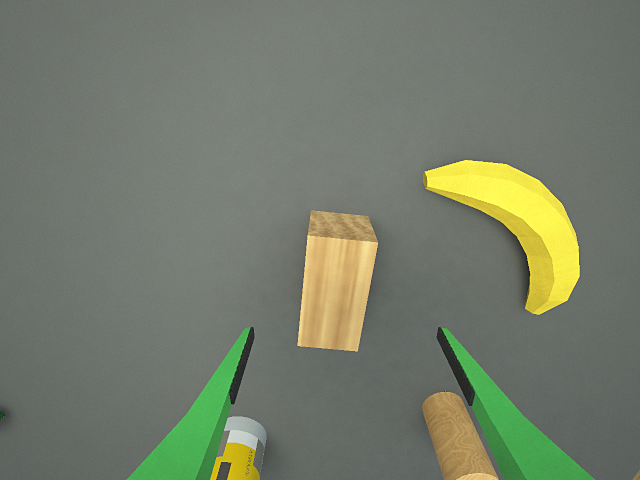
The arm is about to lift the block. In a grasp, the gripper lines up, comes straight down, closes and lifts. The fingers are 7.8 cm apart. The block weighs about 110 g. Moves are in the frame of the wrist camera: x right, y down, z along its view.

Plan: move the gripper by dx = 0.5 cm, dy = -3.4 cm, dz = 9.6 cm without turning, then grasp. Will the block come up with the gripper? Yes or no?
Yes

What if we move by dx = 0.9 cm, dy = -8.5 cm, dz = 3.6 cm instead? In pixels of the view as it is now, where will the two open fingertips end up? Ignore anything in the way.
(284, 156) and (429, 155)

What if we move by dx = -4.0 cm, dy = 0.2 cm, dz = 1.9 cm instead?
(179, 325) and (339, 326)
